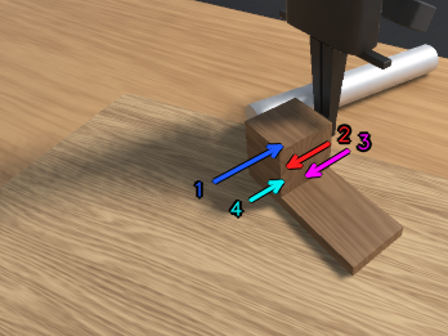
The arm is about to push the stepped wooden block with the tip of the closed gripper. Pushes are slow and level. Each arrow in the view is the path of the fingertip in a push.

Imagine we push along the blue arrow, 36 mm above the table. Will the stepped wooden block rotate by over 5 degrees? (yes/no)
yes

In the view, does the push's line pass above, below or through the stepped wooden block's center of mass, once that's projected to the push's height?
Above it

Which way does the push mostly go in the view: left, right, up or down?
right

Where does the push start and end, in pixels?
From [214, 181] to [280, 146]
